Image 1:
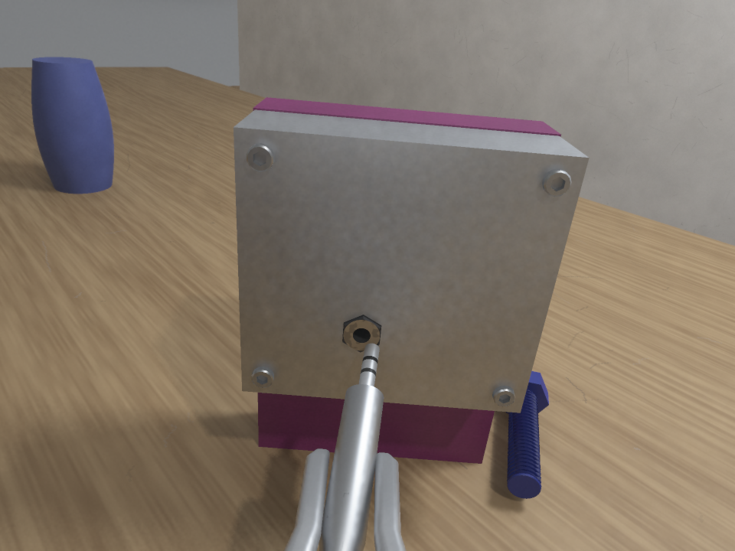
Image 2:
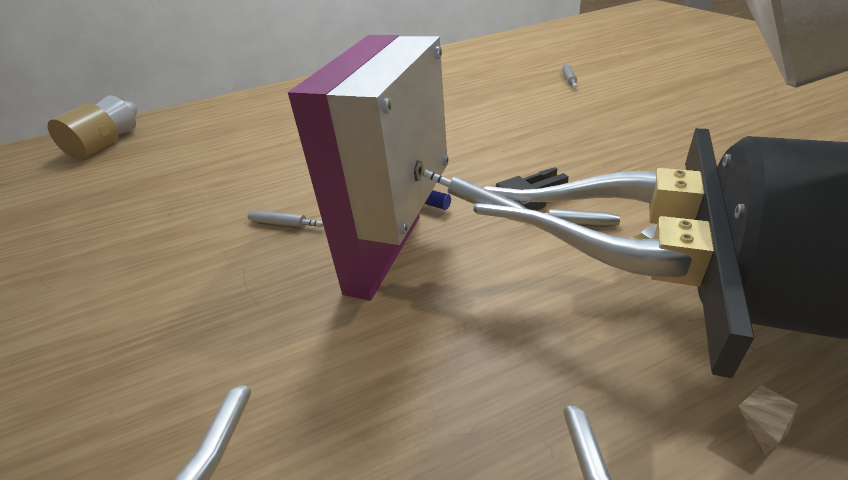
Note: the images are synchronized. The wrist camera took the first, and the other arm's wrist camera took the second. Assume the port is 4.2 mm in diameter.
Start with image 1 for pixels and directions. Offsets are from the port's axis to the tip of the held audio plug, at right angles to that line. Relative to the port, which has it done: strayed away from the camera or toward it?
away

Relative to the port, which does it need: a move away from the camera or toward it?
toward

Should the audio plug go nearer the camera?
Yes

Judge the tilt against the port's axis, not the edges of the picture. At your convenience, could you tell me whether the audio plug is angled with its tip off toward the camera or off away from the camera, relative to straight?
Toward

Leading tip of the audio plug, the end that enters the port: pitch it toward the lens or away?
Away

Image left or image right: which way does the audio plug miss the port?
Image right

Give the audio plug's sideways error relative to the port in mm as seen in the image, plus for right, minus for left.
+2.7 mm

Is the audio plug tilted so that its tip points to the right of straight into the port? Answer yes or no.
yes

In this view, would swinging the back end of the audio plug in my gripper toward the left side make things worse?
Yes

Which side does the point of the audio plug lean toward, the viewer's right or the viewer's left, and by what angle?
The viewer's right, 6°
